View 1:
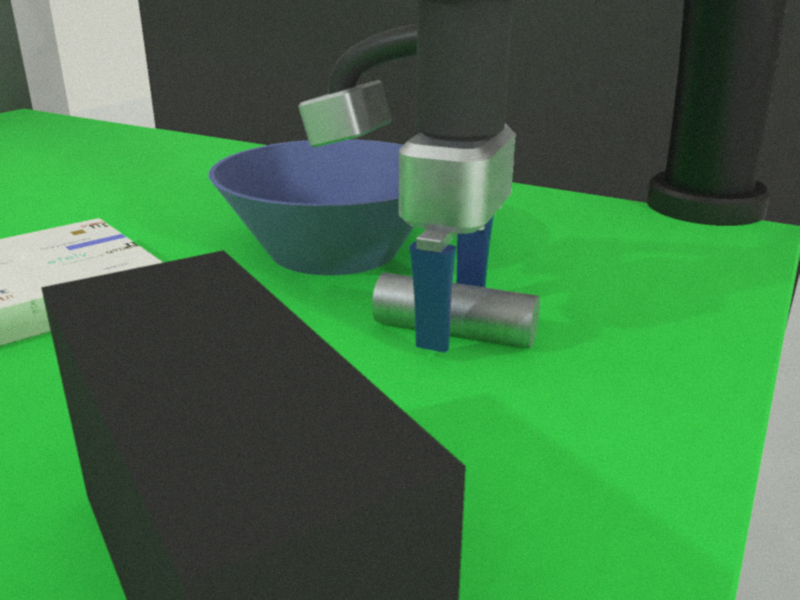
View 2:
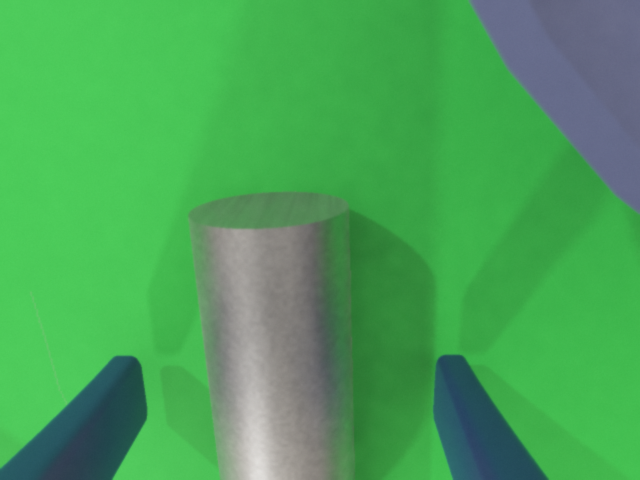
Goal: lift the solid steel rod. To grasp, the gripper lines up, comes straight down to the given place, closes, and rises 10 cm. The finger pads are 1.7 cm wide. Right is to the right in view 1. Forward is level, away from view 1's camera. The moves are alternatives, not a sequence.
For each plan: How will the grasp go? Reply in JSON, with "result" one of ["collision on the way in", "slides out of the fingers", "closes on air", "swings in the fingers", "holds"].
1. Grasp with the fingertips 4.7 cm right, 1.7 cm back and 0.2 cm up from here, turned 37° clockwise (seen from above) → {"result": "slides out of the fingers"}
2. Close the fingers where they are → {"result": "holds"}
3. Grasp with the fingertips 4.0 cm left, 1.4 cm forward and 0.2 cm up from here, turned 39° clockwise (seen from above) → {"result": "slides out of the fingers"}
